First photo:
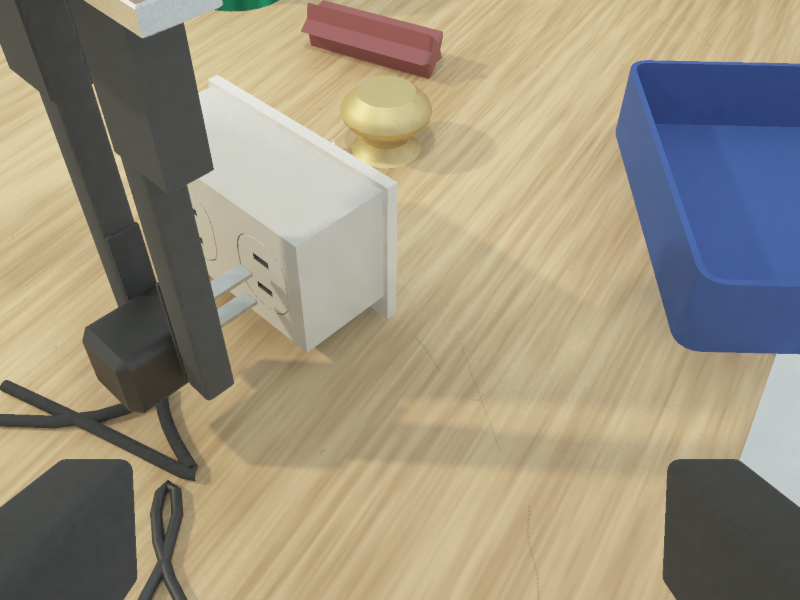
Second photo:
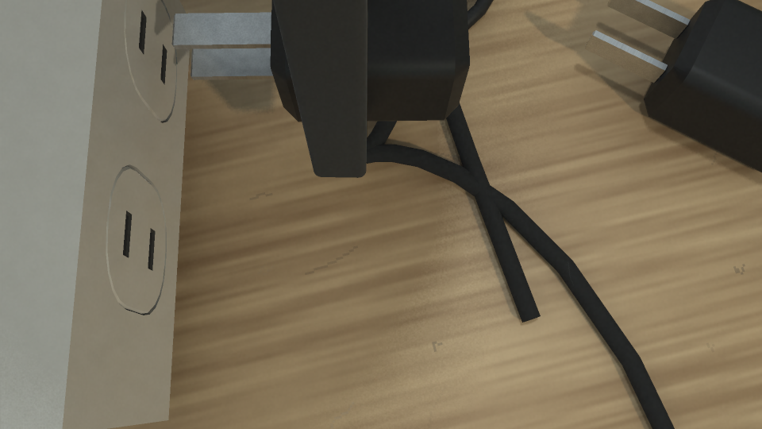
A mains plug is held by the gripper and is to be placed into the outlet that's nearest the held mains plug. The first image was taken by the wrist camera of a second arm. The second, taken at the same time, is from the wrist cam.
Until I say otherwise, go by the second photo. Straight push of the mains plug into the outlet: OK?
Yes. It's lined up and straight, so guide it straight in.
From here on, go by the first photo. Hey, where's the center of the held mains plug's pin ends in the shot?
(249, 283)
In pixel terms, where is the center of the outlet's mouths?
(262, 275)
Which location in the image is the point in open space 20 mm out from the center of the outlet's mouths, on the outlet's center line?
(213, 307)
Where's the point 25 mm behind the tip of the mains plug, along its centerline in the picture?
(185, 324)
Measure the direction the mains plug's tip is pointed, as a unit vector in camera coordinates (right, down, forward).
[0.69, -0.52, 0.51]
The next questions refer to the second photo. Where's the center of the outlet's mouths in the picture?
(153, 49)
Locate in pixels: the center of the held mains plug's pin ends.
(183, 48)
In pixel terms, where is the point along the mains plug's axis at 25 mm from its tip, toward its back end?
(314, 46)
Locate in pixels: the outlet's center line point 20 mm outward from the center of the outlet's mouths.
(259, 47)
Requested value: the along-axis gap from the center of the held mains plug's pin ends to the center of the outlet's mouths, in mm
5.6
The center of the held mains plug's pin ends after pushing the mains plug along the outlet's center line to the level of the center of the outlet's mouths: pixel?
(153, 48)
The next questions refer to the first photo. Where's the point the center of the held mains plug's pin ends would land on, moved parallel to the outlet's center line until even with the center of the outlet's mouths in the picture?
(262, 274)
